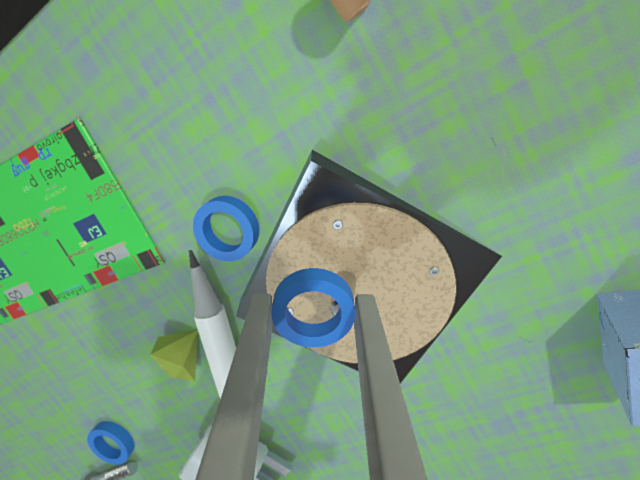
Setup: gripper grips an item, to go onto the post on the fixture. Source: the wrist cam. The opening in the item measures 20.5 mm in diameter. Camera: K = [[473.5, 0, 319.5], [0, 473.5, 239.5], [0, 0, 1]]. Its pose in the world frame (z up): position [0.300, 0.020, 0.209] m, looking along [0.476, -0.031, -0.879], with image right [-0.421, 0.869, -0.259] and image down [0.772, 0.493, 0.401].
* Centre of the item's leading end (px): [313, 301]
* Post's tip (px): [341, 311]
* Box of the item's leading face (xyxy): [273, 267, 353, 333]
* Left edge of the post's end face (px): [332, 309]
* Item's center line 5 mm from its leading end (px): [313, 309]
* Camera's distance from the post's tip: 19.2 cm
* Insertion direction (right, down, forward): [0.13, -0.47, 0.87]
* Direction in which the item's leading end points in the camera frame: [-0.01, -0.47, 0.88]
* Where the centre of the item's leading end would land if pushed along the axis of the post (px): [316, 289]
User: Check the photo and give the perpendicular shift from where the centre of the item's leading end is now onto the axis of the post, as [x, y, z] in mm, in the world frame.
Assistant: [4.3, 12.7, -1.9]
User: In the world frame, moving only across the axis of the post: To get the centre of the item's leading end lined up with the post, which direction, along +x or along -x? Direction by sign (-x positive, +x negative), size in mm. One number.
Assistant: -4.3
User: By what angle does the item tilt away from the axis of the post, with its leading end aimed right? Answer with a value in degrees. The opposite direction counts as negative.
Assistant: -7.6
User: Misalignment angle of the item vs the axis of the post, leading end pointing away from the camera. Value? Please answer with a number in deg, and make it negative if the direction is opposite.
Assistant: 1.4
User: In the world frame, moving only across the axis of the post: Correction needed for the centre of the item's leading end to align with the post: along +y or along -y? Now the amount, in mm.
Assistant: 12.7 mm +y
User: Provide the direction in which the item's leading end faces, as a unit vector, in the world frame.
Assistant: [0.06, -0.26, -0.96]
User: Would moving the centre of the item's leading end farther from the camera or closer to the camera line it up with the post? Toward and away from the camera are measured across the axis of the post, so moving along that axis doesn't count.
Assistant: Farther
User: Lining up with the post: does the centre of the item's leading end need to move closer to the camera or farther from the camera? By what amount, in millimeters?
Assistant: 7.8 mm farther
